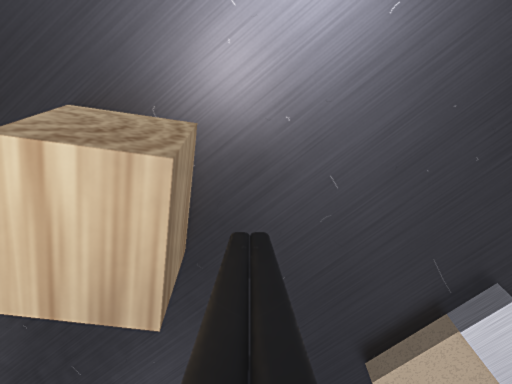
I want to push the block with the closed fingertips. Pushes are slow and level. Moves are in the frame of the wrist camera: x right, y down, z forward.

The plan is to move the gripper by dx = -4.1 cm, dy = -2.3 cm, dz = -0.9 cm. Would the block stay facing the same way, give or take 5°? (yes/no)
no
